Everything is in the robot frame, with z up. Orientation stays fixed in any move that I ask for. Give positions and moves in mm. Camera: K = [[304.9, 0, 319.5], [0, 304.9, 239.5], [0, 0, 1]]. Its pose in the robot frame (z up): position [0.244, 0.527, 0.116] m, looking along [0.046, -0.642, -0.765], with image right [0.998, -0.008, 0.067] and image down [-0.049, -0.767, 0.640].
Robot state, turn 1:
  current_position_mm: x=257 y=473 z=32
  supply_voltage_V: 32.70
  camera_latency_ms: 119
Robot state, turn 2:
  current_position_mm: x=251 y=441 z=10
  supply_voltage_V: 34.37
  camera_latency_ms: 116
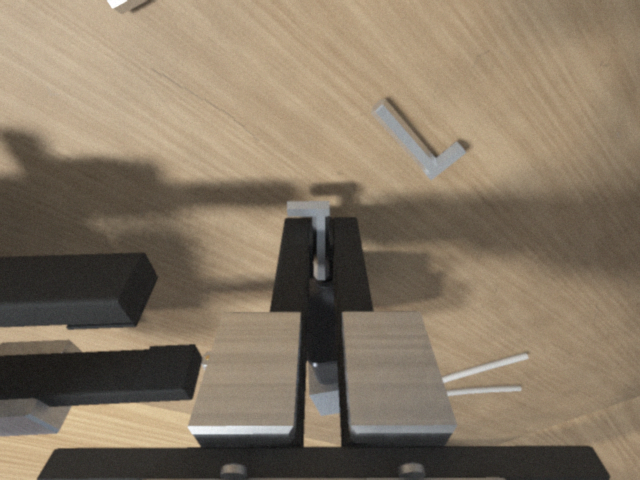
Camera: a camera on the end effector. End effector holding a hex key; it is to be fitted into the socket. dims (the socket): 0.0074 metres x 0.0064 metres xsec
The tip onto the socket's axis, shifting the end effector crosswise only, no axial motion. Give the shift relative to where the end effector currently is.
x=2 y=1 z=-2
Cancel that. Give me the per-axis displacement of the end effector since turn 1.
x=-6 y=-32 z=-22
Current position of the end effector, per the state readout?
x=251 y=441 z=10
